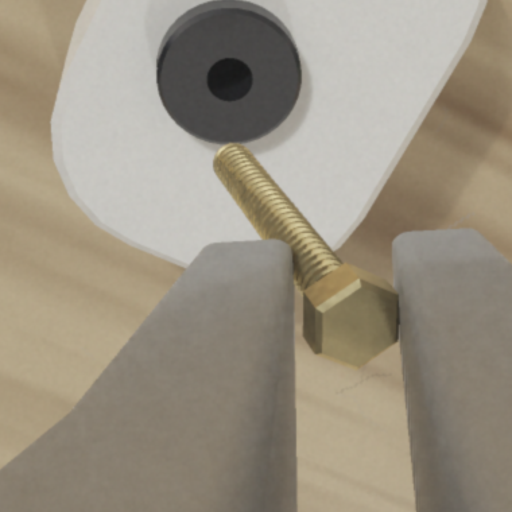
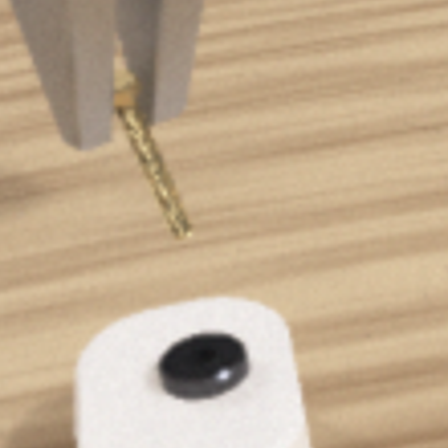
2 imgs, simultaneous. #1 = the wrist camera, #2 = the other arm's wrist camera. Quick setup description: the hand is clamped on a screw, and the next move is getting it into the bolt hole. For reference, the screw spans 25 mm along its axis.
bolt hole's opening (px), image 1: (229,79)
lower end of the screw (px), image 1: (232,162)
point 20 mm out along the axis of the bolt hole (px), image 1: (241,178)
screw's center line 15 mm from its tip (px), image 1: (297,247)
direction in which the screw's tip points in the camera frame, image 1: [-0.33, -0.37, 0.87]
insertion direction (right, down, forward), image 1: [-0.12, -0.44, 0.89]
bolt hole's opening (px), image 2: (201,355)
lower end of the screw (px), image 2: (183,232)
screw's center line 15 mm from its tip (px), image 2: (143,145)
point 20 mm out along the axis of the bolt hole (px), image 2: (174,229)
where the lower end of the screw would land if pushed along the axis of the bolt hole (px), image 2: (209,357)
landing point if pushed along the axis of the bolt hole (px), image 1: (222,67)
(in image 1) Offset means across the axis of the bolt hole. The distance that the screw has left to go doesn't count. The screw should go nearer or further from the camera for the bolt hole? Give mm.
Further, 1.1 mm.
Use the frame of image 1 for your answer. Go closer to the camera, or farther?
Farther.
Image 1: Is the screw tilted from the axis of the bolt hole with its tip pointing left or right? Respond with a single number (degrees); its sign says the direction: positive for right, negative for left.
-13
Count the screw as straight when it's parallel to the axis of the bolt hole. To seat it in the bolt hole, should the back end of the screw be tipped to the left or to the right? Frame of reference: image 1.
left
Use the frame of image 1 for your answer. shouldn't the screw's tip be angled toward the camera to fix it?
yes
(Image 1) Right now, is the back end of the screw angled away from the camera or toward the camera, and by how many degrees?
Toward the camera, 2 degrees
